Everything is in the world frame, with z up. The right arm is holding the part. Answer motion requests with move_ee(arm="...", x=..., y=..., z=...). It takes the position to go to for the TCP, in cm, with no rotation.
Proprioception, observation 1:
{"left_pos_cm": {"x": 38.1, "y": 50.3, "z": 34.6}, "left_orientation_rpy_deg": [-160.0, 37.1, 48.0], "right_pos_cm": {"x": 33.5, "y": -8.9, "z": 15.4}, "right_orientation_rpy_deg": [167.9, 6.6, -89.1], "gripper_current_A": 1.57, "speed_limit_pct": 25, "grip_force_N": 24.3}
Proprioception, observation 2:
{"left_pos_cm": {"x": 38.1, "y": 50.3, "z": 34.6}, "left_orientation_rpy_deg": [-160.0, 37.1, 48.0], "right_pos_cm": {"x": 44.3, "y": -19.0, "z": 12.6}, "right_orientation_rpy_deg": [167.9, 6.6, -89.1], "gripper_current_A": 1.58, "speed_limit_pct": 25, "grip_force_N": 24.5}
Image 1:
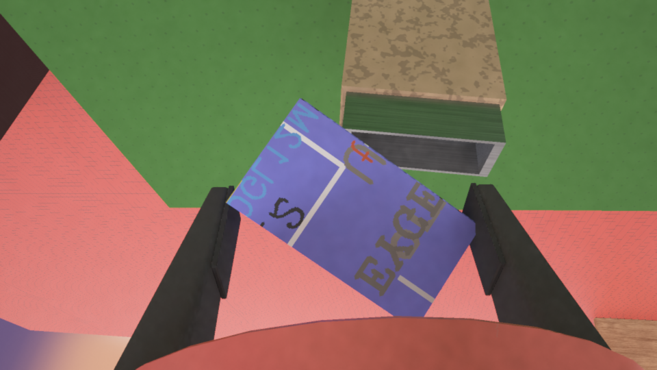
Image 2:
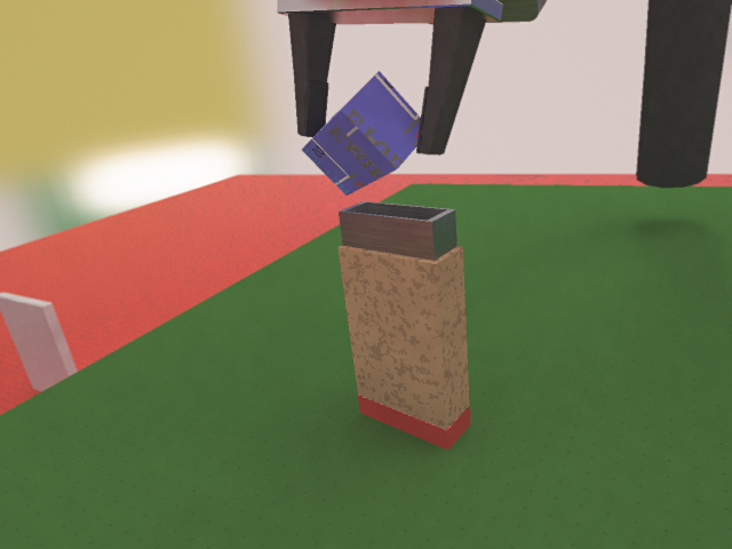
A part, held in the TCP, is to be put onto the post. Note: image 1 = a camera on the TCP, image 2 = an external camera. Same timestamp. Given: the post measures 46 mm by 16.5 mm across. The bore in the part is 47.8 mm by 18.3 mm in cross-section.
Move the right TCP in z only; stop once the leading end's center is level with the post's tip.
move_ee(arm="right", x=44.3, y=-19.0, z=11.1)
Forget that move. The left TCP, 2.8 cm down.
move_ee(arm="left", x=38.1, y=50.3, z=31.8)
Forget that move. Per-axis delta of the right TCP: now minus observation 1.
{"x": 10.8, "y": -10.1, "z": -2.8}
